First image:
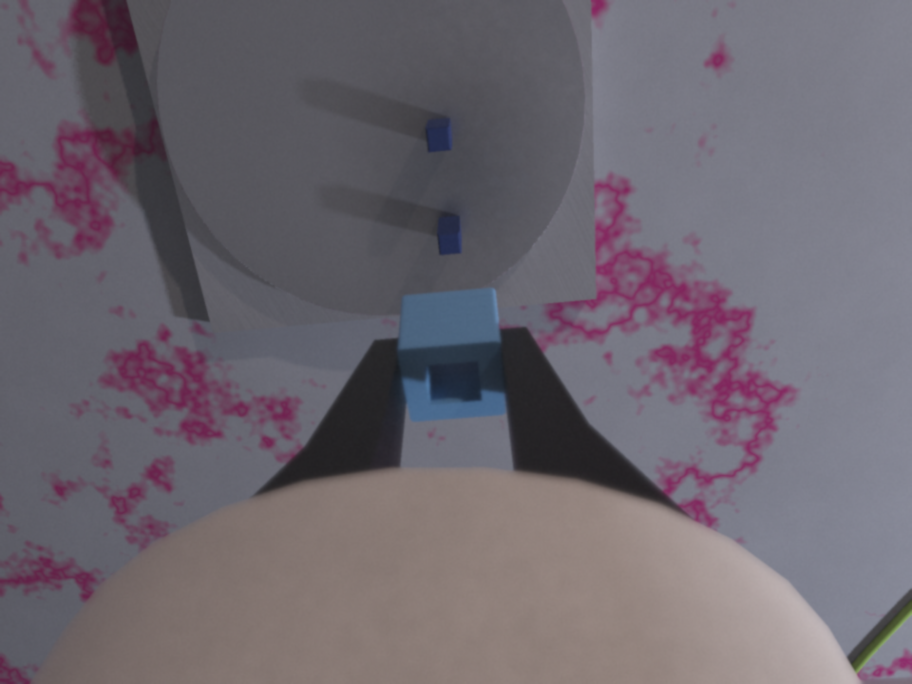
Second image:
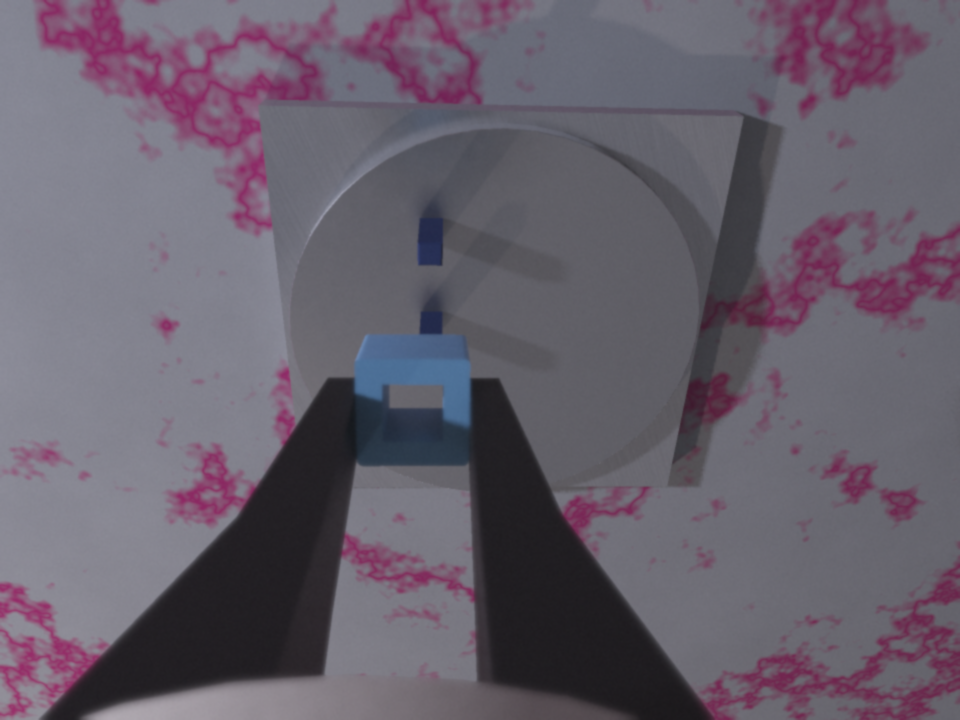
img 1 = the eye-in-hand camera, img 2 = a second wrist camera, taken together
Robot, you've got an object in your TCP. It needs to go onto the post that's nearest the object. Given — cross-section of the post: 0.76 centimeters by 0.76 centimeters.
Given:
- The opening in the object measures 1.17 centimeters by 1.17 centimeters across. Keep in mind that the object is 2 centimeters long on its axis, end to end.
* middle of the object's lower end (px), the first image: (452, 327)
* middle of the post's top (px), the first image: (449, 243)
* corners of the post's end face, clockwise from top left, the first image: (438, 235), (458, 233), (459, 252), (440, 254)
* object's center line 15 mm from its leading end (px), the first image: (453, 369)
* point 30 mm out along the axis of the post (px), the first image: (448, 272)
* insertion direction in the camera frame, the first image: [0.01, -0.40, 0.92]
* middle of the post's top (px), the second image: (430, 254)
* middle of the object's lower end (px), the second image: (416, 382)
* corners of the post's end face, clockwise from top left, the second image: (419, 244), (440, 245), (440, 264), (419, 264)
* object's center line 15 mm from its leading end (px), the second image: (413, 405)
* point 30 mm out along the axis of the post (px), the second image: (428, 298)
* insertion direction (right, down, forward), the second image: [-0.04, -0.50, 0.86]
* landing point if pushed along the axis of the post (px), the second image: (424, 255)
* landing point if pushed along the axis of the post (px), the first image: (454, 243)
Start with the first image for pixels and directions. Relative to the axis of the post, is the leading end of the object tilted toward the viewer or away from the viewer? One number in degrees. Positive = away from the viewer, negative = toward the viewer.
-15
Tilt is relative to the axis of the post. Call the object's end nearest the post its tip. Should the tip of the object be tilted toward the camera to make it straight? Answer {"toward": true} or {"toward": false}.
{"toward": false}
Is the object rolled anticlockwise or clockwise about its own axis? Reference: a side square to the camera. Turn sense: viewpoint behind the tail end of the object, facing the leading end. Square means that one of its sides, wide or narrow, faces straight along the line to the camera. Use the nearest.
anticlockwise
